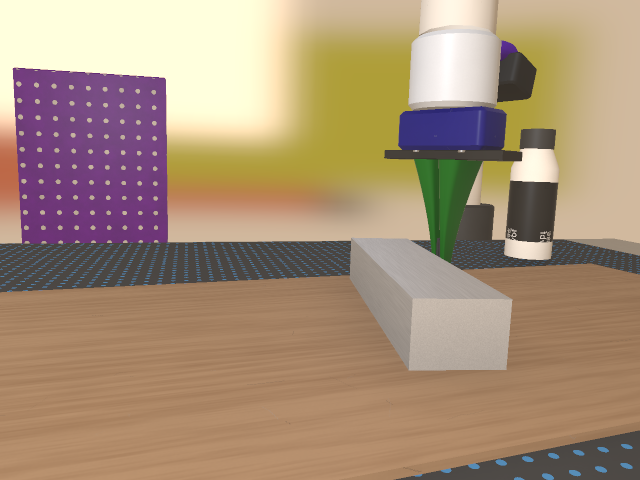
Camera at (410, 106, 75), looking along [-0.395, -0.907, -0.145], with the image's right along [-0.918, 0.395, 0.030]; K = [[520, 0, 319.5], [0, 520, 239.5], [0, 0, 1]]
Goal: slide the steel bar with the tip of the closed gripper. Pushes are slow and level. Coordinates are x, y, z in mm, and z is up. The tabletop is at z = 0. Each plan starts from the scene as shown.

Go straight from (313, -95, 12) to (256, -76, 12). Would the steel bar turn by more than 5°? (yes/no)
yes

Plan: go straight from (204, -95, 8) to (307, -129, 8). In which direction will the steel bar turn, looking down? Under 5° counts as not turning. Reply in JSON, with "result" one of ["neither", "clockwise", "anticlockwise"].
{"result": "clockwise"}

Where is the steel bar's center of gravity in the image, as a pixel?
(407, 285)
